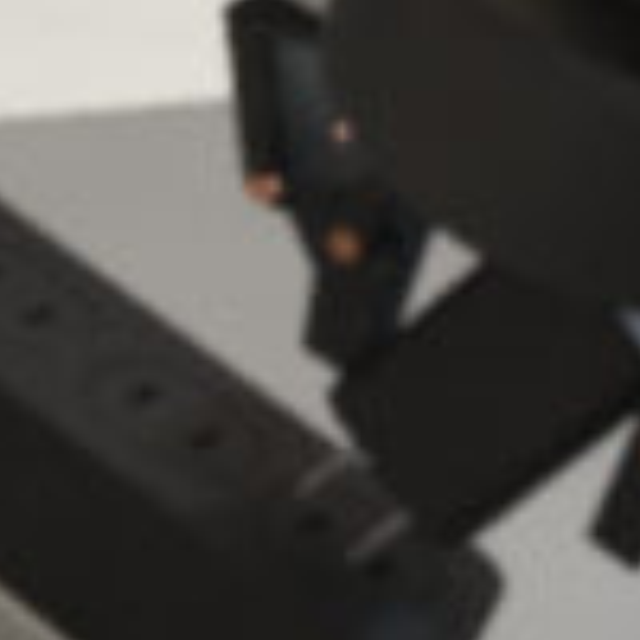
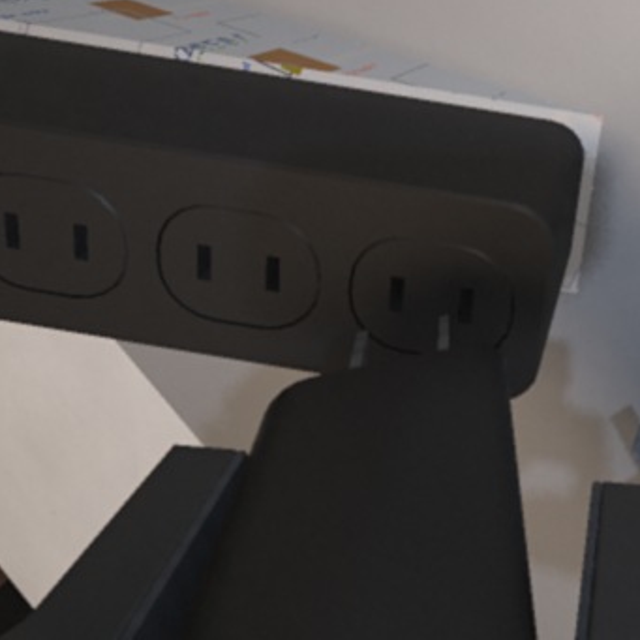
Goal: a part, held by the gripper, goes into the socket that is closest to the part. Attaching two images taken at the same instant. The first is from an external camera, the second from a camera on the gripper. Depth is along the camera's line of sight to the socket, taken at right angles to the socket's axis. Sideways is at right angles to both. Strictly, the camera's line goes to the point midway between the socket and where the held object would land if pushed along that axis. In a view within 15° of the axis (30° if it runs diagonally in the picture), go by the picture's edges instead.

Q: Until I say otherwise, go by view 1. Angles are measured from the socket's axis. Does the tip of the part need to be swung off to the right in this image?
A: Yes.
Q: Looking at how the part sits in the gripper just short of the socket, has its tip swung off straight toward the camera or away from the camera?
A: Its tip has swung 2° away from the camera.
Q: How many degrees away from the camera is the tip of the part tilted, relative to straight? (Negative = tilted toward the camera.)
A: 2°
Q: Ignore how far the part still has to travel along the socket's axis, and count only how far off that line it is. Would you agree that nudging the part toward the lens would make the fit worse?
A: Yes
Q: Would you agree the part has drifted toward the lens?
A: Yes
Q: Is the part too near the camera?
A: Yes
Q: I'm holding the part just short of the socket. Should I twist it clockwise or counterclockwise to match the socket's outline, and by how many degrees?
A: Clockwise, 4 degrees.
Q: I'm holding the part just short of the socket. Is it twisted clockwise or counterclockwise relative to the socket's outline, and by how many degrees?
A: Counterclockwise, 4 degrees.
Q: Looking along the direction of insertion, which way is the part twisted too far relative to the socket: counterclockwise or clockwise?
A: counterclockwise
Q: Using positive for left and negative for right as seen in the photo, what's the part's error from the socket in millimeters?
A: +3.6 mm
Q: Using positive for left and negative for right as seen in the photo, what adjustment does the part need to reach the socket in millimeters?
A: -3.6 mm
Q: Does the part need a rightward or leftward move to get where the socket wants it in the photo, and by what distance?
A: Rightward, 3.6 mm
